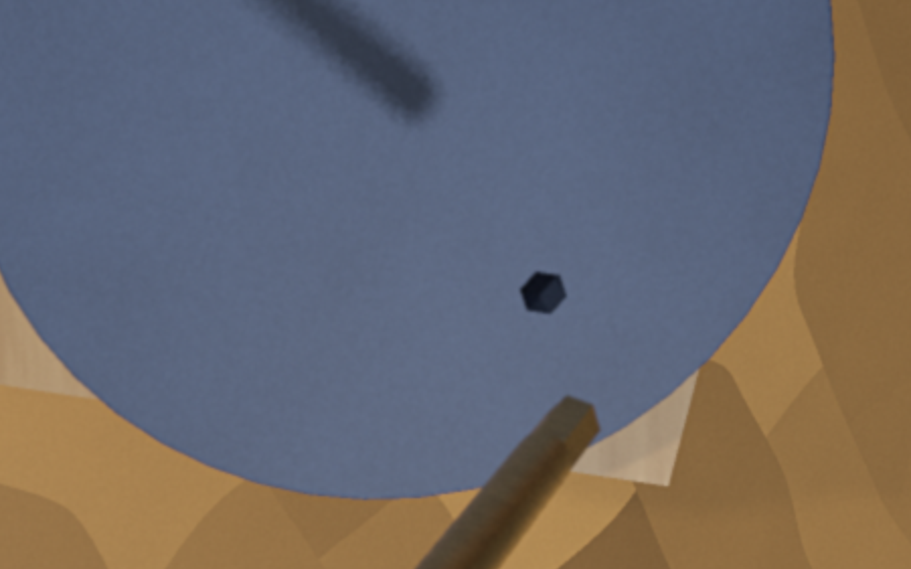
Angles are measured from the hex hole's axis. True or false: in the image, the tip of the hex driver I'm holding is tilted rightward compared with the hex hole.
True

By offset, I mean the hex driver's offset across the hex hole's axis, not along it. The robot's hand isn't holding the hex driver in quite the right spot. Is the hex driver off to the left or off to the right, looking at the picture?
It's off to the left.

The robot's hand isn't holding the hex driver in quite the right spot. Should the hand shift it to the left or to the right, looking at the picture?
It should shift it to the right.

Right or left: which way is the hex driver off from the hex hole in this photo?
It's off to the left.

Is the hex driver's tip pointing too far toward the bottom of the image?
Yes

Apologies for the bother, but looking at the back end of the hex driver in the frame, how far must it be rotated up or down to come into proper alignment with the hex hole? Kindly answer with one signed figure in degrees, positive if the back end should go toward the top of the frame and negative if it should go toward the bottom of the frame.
-2.5°

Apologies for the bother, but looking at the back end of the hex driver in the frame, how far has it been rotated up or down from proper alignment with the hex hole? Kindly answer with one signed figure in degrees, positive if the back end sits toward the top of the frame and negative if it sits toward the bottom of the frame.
+2.5°
